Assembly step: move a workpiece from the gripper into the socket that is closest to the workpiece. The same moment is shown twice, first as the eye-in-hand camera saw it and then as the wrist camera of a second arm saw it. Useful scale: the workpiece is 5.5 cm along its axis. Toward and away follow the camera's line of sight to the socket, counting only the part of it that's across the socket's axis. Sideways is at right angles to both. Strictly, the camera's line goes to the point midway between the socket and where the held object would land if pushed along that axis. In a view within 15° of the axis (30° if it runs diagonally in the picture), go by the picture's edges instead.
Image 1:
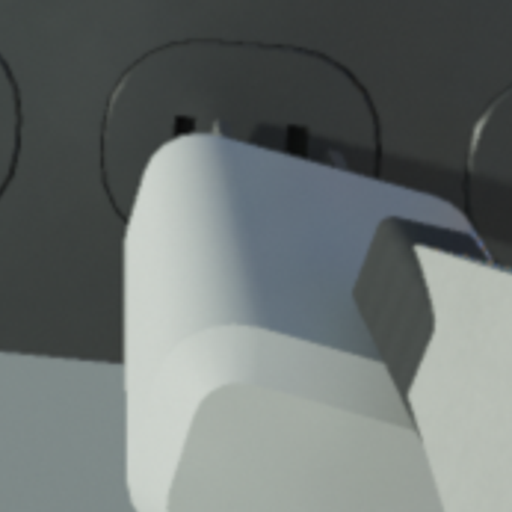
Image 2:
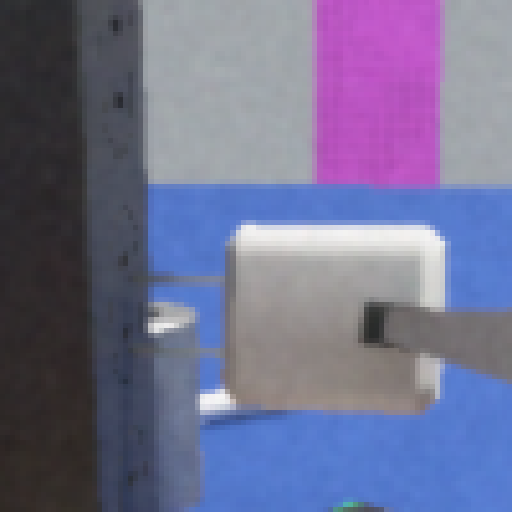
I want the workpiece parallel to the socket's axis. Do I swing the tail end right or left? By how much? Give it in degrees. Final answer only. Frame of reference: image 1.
2° right
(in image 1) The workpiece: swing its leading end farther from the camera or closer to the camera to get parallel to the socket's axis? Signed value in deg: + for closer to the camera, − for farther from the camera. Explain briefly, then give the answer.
If it were straight, the workpiece would be seen about 20° from end-on
It's seen about 25° from end-on
Its tail end leans 25 - 20 = 5° farther from the camera, so its leading end points closer to the camera
=> -5
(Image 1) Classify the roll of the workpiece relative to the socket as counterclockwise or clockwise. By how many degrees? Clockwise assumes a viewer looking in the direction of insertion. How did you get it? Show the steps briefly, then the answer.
Across its leading end, its midline runs from [208, 142] to [331, 177]
Matched to the socket, that would run from [205, 154] to [334, 165]
So it's rolled about 12° clockwise
=> 12° clockwise
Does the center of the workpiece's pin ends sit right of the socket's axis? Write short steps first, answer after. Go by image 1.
Leading end at [269, 159], socket at [239, 151]
Gap along the axis ≈ 1.6 mm
Pushed straight in, it lands at [267, 155]
Its miss has a component of 25.2 px right
Scale that way ≈ 8.85 px/mm
Offset = 25.2 / 8.85 = 2.8 mm
=> Yes
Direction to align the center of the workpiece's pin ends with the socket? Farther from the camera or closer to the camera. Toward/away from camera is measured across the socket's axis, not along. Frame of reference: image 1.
Closer
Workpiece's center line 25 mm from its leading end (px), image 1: [305, 274]
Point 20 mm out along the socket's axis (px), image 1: [262, 218]
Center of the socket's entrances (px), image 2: [125, 296]
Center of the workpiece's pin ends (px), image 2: [134, 314]
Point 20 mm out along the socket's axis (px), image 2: [235, 297]
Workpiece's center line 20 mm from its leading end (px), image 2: [242, 317]
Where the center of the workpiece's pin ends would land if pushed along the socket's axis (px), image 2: [125, 314]
